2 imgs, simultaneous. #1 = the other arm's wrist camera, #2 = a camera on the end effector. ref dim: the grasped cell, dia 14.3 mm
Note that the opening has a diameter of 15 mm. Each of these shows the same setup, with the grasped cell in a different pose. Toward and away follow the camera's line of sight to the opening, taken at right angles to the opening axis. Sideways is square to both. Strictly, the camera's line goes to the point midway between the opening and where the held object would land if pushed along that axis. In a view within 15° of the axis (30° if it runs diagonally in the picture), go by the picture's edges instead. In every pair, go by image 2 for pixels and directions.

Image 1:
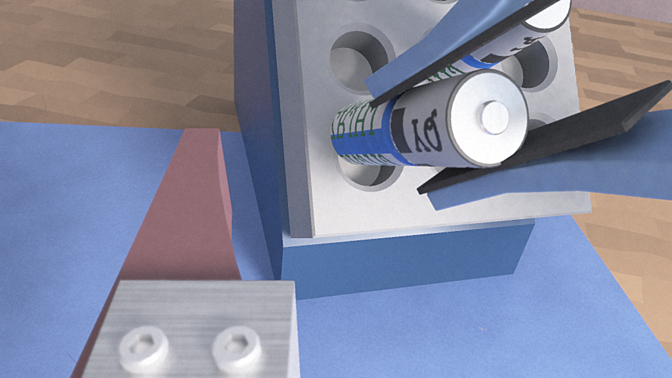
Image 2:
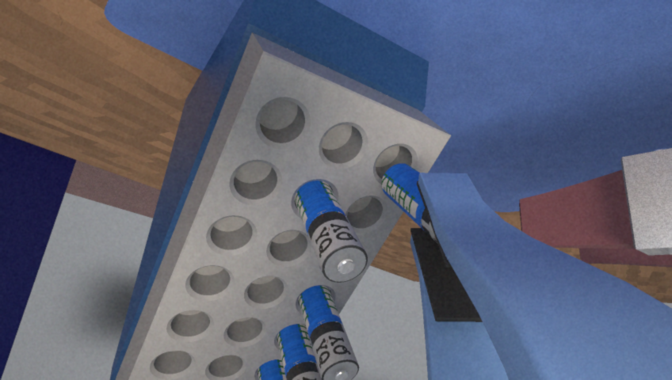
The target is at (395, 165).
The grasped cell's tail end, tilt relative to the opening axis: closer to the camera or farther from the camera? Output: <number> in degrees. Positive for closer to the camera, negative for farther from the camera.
7

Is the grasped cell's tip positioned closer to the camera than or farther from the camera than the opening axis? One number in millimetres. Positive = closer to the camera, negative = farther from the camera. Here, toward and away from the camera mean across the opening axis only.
-4.6

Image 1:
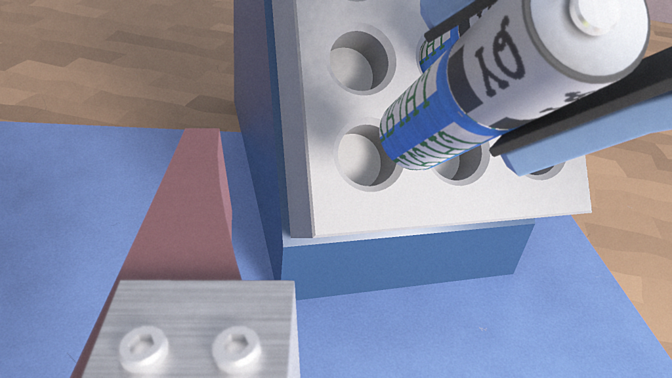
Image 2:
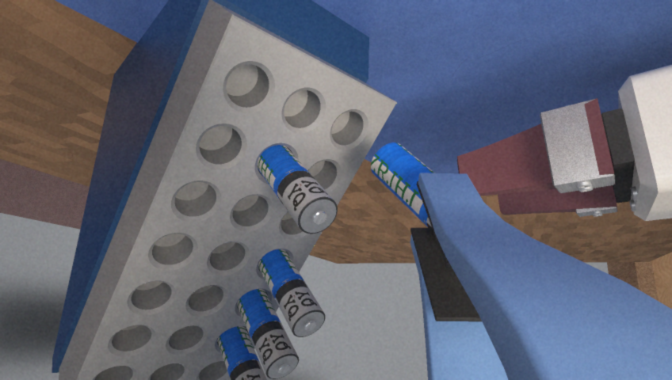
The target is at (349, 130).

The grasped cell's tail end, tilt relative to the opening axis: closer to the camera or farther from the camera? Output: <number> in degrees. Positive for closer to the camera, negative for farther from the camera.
-4

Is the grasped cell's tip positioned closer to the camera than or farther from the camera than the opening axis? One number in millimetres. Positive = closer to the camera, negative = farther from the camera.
-0.1

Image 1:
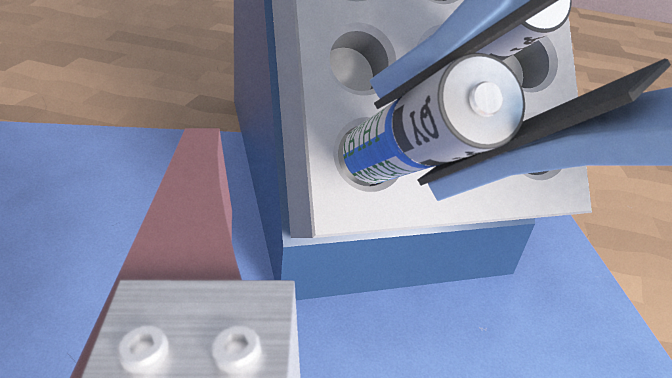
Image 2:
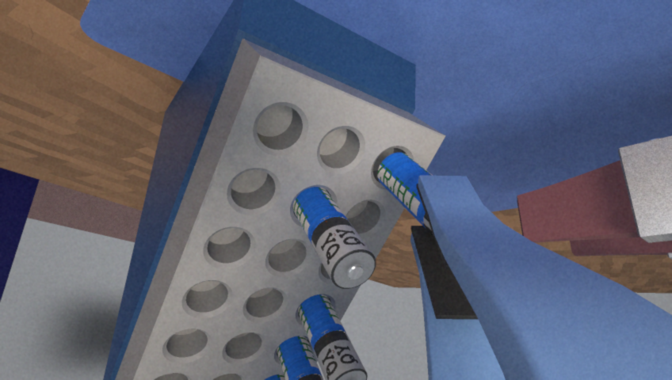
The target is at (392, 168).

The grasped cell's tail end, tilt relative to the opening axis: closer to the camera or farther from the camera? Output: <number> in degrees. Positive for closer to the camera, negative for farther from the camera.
0

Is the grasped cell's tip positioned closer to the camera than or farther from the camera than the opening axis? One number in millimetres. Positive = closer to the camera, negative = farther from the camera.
0.0

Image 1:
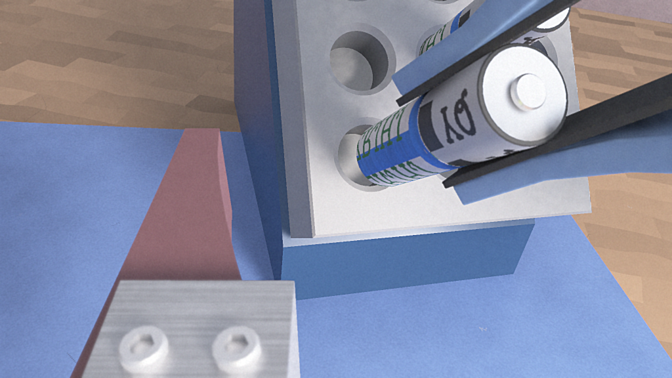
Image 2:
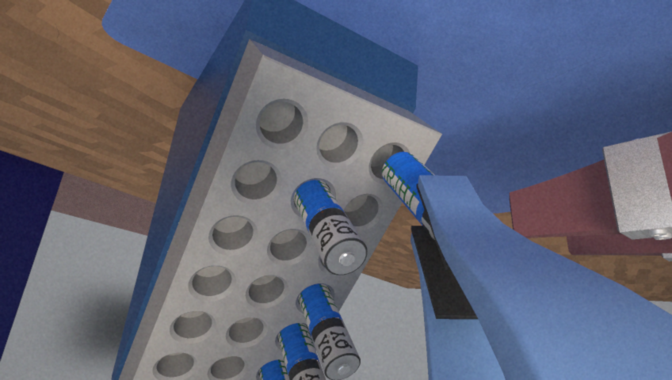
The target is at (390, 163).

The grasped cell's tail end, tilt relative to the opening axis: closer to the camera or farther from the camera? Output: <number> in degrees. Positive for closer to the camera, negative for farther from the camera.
1

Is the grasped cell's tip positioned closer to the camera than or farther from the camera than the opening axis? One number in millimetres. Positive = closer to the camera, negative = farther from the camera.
1.3

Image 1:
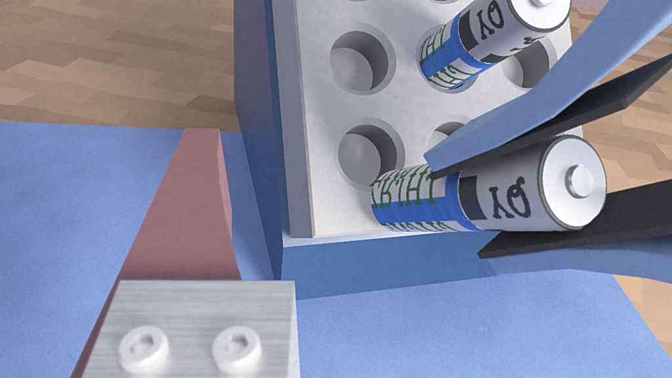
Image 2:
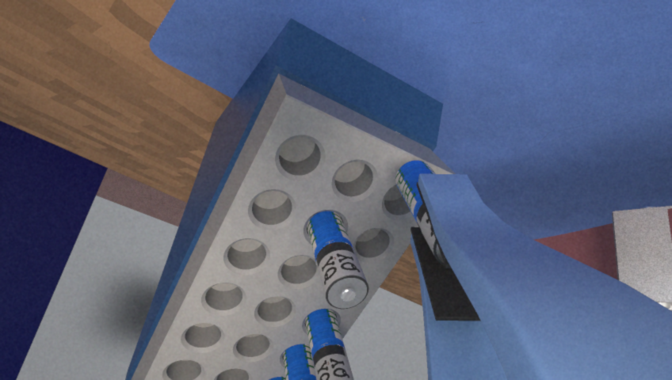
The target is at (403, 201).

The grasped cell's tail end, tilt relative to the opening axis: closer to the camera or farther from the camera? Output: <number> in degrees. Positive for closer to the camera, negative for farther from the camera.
9

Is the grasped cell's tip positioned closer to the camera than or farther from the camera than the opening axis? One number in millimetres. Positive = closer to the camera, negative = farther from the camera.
8.8

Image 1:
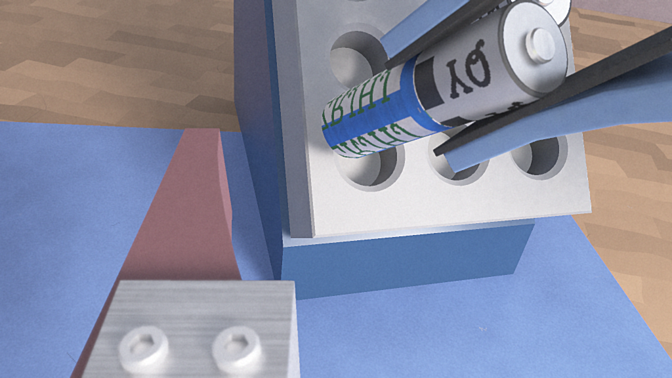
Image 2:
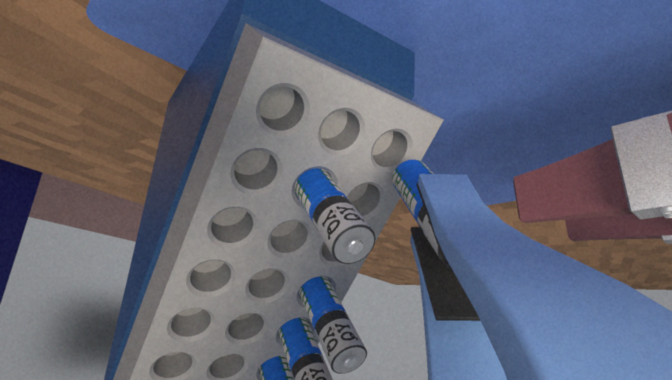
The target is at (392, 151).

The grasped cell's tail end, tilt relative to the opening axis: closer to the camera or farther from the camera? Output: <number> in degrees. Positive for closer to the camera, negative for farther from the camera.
14

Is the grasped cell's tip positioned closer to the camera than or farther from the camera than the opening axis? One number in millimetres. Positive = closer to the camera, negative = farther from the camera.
-8.3
